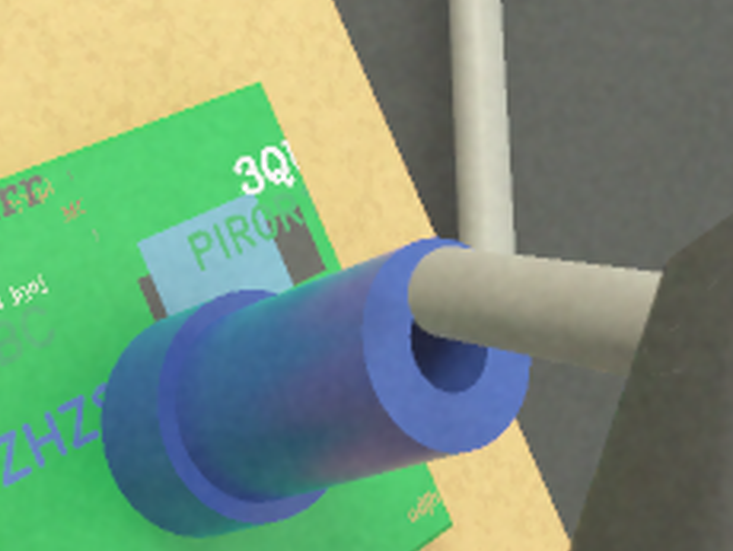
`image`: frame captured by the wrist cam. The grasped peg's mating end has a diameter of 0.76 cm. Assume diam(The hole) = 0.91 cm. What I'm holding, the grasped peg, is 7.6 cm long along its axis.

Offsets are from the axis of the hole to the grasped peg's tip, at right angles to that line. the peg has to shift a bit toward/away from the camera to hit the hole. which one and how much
away, 7.6 mm

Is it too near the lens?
Yes

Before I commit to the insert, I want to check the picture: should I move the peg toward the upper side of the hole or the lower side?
Move it toward the lower side in the picture.

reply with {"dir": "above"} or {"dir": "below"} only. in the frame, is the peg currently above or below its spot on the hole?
{"dir": "above"}

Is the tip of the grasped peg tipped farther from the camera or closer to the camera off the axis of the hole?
farther

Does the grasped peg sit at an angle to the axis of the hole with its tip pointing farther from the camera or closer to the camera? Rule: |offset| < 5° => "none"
farther
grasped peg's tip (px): x=447, y=291
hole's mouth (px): x=449, y=343
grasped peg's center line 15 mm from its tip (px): x=541, y=307
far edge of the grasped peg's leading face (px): x=485, y=282
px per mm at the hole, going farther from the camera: 8.4
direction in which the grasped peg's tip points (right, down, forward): [-0.58, 0.09, 0.81]

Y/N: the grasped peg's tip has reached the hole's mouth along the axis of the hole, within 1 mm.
no
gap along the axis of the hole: 10.5 mm
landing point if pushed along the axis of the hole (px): x=373, y=317
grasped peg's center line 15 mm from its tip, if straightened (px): x=565, y=250
